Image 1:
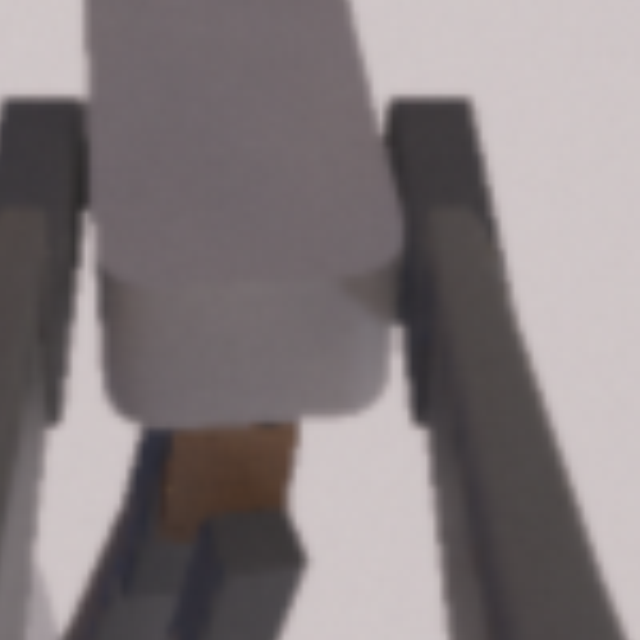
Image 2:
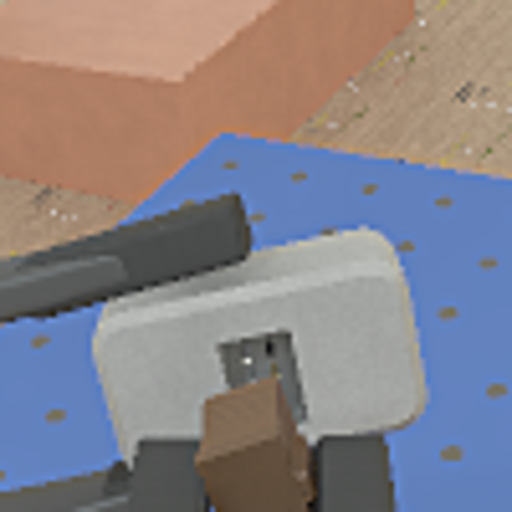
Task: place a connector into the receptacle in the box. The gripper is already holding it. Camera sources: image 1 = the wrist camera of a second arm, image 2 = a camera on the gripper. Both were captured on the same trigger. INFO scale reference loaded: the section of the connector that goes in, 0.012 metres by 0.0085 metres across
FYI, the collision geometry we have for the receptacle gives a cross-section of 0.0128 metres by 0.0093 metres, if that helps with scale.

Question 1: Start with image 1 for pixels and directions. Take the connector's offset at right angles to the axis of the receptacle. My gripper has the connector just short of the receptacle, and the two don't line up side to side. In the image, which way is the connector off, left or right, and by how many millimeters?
Right, 2.0 mm
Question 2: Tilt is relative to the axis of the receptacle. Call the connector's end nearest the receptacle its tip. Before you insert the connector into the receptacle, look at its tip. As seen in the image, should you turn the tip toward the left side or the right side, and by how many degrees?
The left side, 4.9 degrees
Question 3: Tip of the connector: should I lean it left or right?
Left.
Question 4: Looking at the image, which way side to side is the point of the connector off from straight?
Right
